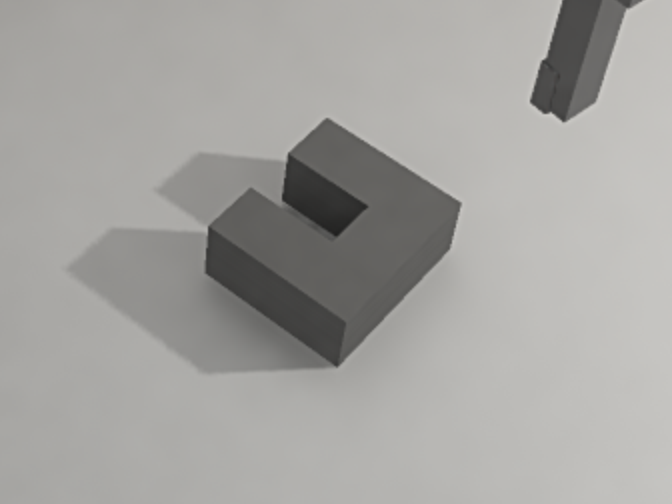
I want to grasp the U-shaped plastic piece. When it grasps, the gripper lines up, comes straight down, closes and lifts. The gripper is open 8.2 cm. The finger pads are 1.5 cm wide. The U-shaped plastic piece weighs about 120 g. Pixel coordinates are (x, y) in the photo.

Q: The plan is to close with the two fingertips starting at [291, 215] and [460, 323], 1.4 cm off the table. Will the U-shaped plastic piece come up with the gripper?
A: Yes.
